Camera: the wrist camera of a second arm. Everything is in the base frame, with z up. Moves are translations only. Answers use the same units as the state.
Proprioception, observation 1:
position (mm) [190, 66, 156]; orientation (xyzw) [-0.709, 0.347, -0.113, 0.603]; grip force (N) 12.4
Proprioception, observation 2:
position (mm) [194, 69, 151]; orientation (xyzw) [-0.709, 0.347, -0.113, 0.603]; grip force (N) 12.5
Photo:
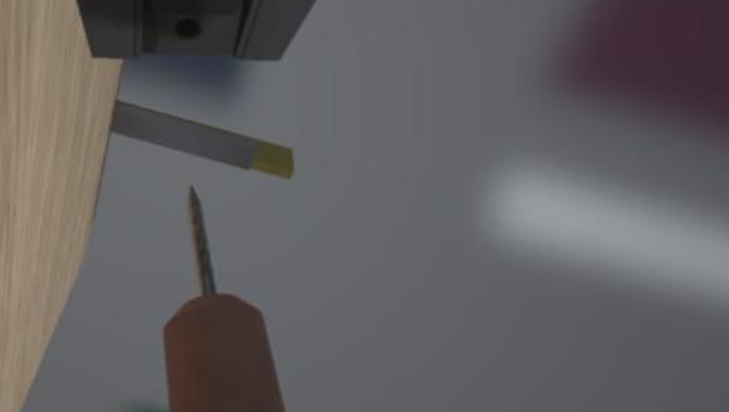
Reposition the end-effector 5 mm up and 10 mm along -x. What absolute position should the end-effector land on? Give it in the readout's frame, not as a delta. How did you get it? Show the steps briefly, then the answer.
Now at [194, 69, 151]
Move by [-10, 0, 5]
x: 194 - 10 = 184
y: 69 + 0 = 69
z: 151 + 5 = 156
So: [184, 69, 156]

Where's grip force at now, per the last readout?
12.5 N

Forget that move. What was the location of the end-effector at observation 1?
[190, 66, 156]
